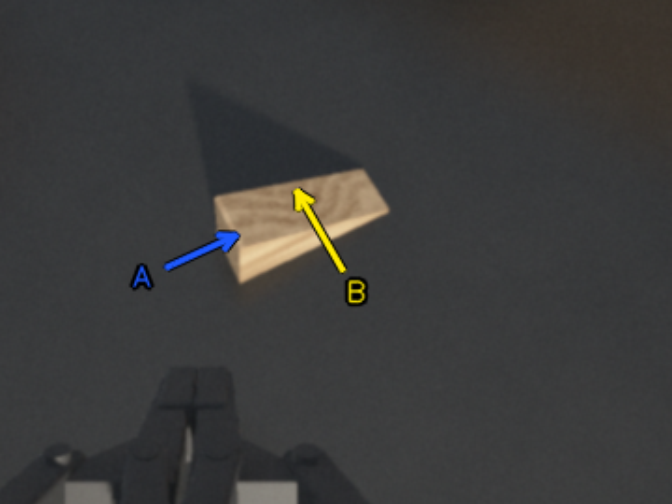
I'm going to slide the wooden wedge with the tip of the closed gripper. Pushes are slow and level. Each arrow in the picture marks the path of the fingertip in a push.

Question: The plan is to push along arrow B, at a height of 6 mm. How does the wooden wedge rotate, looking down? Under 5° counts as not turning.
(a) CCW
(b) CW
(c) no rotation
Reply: a

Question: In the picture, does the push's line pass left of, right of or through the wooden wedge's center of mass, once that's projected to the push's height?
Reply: Right of it

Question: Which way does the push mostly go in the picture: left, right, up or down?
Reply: up

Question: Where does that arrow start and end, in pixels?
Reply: From (342, 269) to (297, 192)
